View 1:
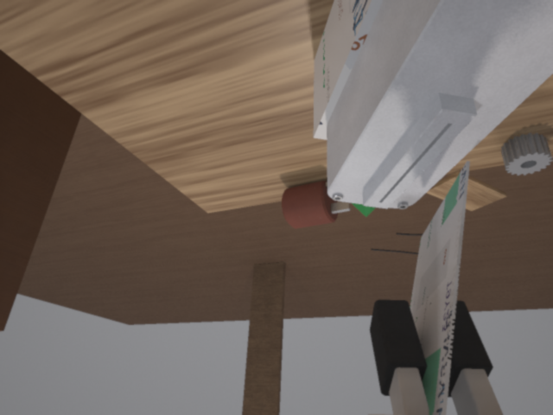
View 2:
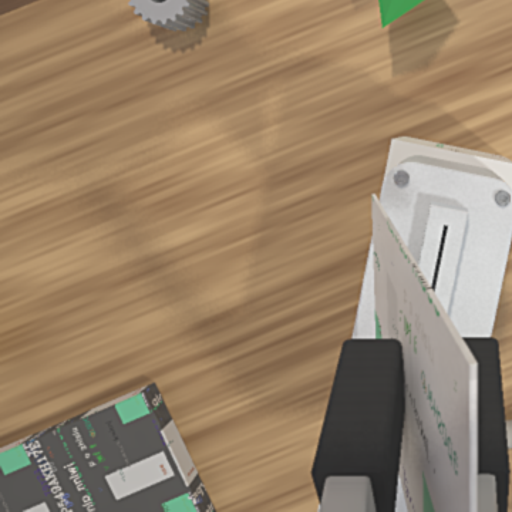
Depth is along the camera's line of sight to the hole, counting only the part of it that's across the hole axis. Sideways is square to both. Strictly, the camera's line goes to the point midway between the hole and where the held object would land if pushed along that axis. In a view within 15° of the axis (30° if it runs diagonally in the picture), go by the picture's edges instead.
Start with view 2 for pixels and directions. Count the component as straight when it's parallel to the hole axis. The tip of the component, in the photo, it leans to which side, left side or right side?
left
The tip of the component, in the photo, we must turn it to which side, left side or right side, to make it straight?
right
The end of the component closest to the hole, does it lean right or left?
It leans left.
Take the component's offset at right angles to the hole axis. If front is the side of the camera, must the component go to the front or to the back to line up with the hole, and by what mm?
To the back, 7 mm.
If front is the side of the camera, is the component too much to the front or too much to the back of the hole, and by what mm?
Too much to the front, 7 mm.
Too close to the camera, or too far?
Too close.
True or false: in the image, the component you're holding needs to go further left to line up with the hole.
False
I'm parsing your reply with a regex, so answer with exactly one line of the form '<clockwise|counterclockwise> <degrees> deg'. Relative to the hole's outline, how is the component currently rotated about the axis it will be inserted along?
counterclockwise 12.6 deg
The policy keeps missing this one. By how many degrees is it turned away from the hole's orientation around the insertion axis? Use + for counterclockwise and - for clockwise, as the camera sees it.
12.6°
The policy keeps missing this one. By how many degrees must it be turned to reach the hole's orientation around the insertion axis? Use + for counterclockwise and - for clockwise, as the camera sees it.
-12.6°
